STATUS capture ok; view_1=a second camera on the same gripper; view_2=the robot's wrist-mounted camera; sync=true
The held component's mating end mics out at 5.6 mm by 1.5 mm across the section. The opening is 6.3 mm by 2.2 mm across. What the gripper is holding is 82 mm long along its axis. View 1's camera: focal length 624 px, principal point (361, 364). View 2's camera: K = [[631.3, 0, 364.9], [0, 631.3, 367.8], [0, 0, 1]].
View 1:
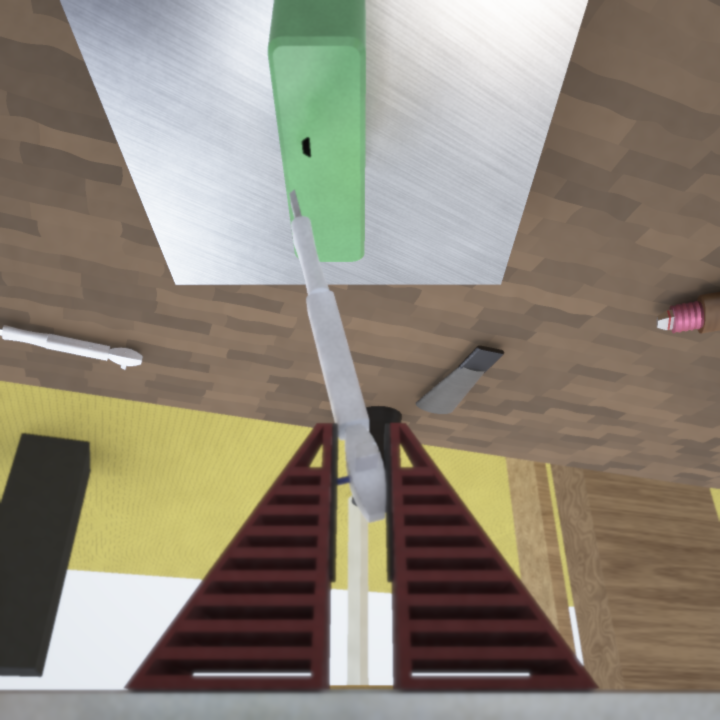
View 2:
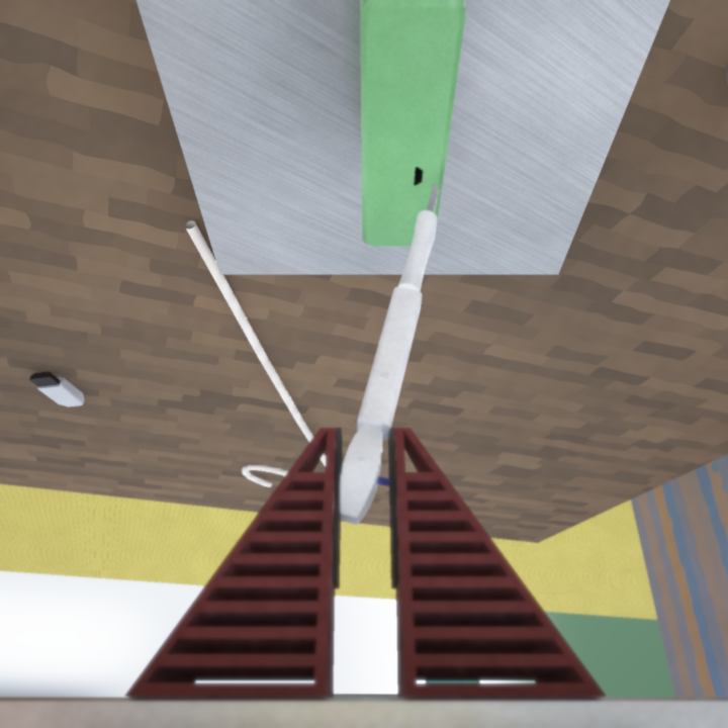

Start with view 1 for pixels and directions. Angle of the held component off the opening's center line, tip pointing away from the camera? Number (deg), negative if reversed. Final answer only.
2
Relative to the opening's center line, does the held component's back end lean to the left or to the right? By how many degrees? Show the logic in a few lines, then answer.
Tip at (292, 198)
50 mm back along its center line: (337, 367)
If it were straight, that would be at (279, 373)
The difference has a component of 57.5 px to the right
At about 4.88 px/mm, that's 57.5 / 4.88 = 11.8 mm
Its back end leans asin(11.8 / 50) = 14° that way, so its tip points to the left
Answer: 14° right
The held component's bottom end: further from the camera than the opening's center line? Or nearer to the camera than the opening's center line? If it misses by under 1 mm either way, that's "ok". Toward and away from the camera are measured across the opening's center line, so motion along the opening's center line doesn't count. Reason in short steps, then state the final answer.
View 1: tip at (292, 198), opening at (306, 147)
View 2: tip at (435, 192), opening at (418, 176)
Let g be the gap along the axis, d the offset away from view 1's camera, and s the offset to the right in view 1
s ≈ -2.4 mm
In view 1 it looks 12.1 mm out along the axis: 0.64 g + 0.77 d + 0.01 s = 12.1
In view 2 it looks 4.0 mm out along the axis: 0.67 g - 0.72 d - 0.19 s = 4.0
Solving: g = 11.7 mm, d = 6.0 mm
Answer: Further
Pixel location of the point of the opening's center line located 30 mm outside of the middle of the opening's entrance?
(300, 238)
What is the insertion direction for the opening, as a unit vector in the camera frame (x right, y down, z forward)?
[0.00, -0.86, 0.52]
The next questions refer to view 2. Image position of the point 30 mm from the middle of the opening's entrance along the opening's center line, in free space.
(424, 266)
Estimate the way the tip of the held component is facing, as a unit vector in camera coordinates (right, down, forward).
[0.24, -0.83, 0.50]
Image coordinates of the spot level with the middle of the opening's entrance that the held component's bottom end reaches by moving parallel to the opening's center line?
(432, 158)
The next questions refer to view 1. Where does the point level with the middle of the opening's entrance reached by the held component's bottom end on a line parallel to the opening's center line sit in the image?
(295, 165)
